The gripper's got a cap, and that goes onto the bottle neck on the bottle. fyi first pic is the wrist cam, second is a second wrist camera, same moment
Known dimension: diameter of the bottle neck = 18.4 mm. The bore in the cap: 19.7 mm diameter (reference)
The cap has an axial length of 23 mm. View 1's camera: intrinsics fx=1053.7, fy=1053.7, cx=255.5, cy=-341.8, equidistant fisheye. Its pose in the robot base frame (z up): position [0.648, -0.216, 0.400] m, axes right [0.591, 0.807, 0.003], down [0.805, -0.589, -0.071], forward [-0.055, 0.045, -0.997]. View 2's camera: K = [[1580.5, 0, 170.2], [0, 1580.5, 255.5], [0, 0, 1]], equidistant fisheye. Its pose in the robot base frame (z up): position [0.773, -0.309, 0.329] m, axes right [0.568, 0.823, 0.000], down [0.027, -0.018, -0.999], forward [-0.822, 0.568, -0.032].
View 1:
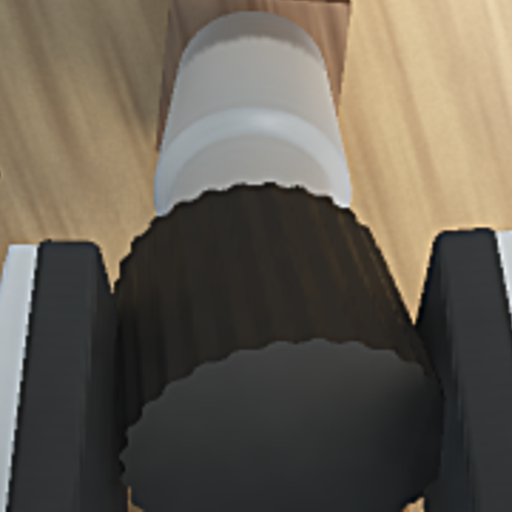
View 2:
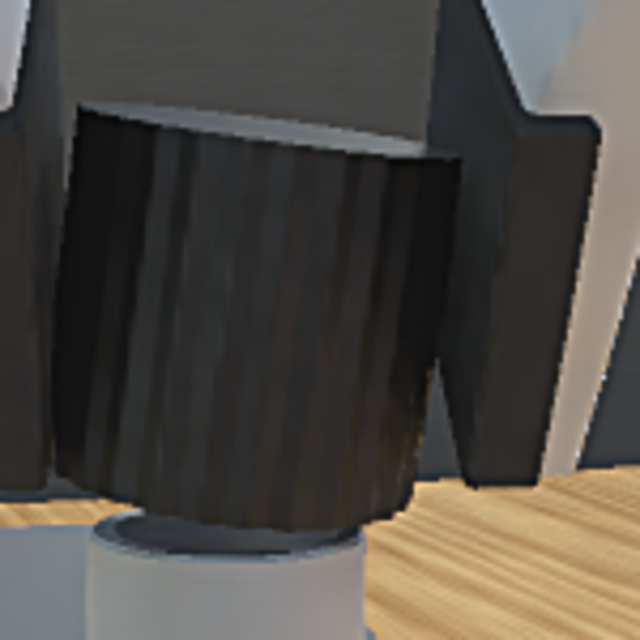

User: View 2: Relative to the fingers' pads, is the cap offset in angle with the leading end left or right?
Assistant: left

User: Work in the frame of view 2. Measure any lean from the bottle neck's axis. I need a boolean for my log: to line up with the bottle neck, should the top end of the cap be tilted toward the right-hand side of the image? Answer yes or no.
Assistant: no

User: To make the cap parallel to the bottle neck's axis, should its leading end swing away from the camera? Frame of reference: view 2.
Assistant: no

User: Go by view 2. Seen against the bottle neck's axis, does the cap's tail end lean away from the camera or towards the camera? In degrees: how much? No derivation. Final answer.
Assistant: towards, 6 degrees

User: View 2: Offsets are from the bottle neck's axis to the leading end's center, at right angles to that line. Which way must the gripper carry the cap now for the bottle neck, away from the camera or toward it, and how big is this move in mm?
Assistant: Toward the camera, 1.7 mm.

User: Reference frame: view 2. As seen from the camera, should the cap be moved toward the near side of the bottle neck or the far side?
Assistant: near
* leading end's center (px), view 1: (250,293)
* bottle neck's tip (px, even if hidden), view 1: (252,289)
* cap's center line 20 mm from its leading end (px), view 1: (284,435)
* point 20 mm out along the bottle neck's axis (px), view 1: (252,407)
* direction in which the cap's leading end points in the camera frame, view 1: [-0.13, -0.04, 0.99]
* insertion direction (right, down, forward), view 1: [0.00, 0.07, 1.00]
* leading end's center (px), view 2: (225,469)
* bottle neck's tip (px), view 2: (226,527)
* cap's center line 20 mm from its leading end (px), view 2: (266,172)
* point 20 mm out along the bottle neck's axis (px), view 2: (227,224)
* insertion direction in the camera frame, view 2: [0.00, 1.00, 0.03]
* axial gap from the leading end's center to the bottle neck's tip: 3.6 mm
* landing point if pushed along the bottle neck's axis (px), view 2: (225,522)
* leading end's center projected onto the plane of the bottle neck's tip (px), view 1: (251,275)

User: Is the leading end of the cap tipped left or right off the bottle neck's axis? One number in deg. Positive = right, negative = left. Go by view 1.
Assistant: -7

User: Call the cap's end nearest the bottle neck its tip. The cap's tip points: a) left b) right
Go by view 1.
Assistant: a

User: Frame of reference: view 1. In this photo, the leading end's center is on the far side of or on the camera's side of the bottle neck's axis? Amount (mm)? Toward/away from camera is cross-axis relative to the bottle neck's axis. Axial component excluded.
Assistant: camera's side, 1.7 mm

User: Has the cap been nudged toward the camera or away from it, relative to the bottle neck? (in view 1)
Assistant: Toward it
